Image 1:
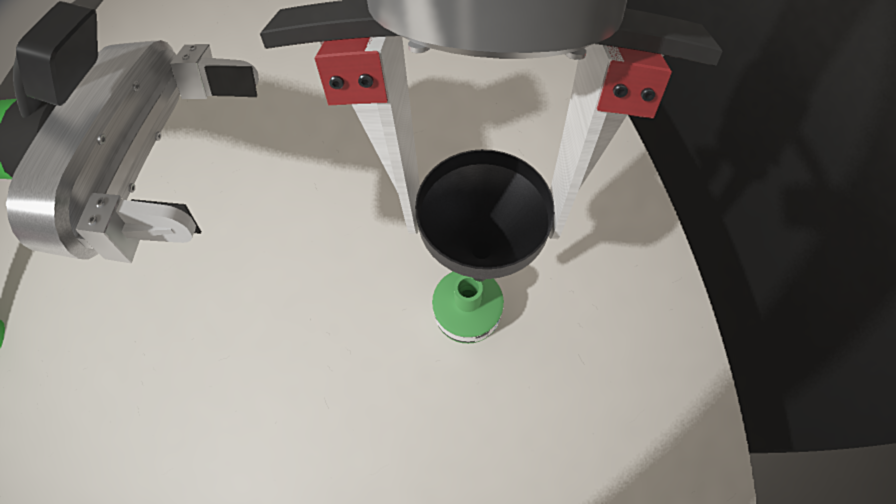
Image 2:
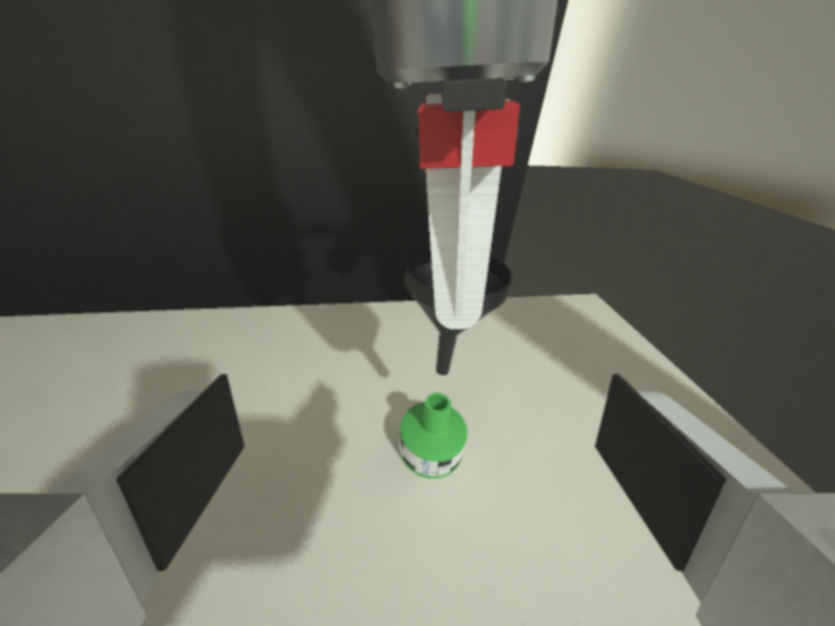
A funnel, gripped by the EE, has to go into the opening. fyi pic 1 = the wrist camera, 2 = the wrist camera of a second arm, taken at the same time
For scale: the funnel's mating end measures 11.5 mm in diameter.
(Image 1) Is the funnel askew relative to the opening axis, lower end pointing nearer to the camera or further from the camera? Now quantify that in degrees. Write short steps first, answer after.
If it were straight, the funnel would be seen about 21° from end-on
It's seen about 21° from end-on
Its upper end leans 21 - 21 = 0°
Answer: 0 deg

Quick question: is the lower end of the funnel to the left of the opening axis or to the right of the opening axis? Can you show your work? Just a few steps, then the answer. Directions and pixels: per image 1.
Lower end at (479, 274), opening at (468, 287)
Gap along the axis ≈ 24.3 mm
Pushed straight in, it lands at (478, 288)
Its miss has a component of 10.3 px to the right
Scale that way ≈ 1.6 px/mm
Offset = 10.3 / 1.6 = 6.4 mm
Answer: Right

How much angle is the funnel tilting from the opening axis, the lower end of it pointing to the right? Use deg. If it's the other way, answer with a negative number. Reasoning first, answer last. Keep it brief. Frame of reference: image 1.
Lower end at (479, 274)
50 mm back along its center line: (483, 234)
If it were straight, that would be at (483, 234)
The difference has a component of 0.0 px to the left
At about 2.19 px/mm, that's 0.0 / 2.19 = 0.0 mm
Its upper end leans asin(0.0 / 50) = 0° that way
Answer: 0
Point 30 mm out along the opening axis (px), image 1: (468, 269)
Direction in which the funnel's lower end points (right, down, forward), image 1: [0.04, 0.41, 0.91]
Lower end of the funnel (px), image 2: (442, 370)
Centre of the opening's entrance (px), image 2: (438, 402)
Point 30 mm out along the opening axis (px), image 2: (443, 371)
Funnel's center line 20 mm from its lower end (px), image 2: (446, 347)
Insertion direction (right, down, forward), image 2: [-0.07, 0.81, 0.58]
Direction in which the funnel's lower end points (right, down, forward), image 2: [-0.07, 0.81, 0.58]
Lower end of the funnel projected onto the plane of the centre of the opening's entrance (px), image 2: (438, 395)
